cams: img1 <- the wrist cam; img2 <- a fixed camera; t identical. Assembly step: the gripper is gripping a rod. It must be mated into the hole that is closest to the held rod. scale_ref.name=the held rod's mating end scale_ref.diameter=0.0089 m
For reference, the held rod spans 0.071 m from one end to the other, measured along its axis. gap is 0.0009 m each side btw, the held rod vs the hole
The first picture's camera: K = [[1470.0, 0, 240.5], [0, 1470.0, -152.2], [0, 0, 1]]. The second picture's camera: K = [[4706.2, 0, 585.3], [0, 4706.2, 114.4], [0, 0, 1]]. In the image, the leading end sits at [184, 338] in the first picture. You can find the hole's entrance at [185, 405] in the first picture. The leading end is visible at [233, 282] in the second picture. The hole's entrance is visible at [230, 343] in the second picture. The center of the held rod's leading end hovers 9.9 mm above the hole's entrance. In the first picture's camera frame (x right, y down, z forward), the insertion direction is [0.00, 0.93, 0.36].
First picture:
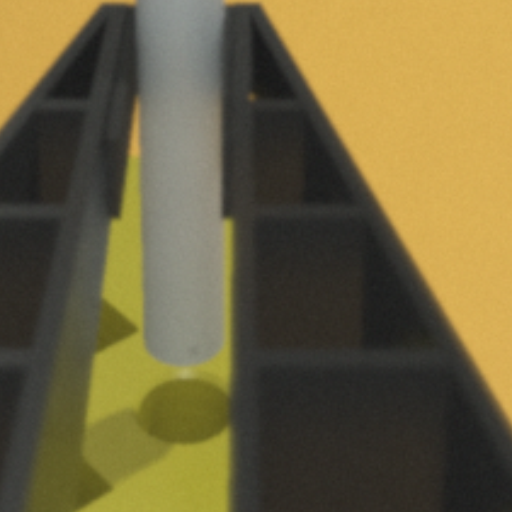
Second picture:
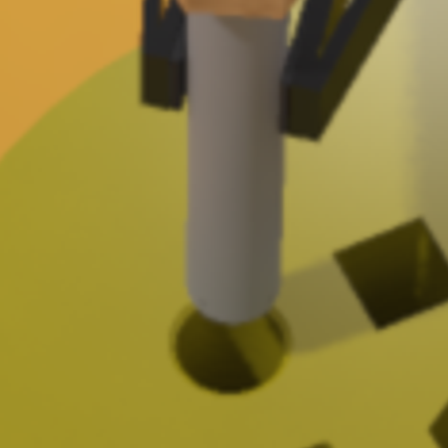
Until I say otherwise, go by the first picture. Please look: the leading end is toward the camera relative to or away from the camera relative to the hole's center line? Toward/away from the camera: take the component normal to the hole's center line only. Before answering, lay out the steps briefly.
The first picture: leading end at [184, 338], hole at [185, 405]
The second picture: leading end at [233, 282], hole at [230, 343]
Let g be the gap along the axis, d the offset away from the first picture's camera, and s the offset to the right in the first picture
s ≈ 0.0 mm
In the first picture it looks 6.9 mm out along the axis: 0.75 g + 0.67 d = 6.9
In the second picture it looks 5.7 mm out along the axis: 0.51 g - 0.85 d + 0.15 s = 5.7
Solving: g = 9.9 mm, d = -0.8 mm
Final answer: Toward
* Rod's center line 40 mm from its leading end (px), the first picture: [180, 13]
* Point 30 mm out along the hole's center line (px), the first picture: [181, 178]
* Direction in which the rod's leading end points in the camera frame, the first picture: [0.00, 0.93, 0.36]
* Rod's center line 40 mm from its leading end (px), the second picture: [238, 43]
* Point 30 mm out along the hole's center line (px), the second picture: [234, 174]
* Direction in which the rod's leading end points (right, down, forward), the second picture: [-0.07, 0.55, 0.83]
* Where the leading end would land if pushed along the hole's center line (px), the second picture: [232, 336]
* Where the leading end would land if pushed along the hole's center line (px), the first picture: [185, 410]

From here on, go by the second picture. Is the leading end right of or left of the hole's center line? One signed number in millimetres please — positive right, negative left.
0.2

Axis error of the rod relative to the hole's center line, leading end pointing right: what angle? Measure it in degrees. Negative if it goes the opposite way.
0

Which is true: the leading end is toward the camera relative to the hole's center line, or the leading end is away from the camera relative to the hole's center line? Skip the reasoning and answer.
Away
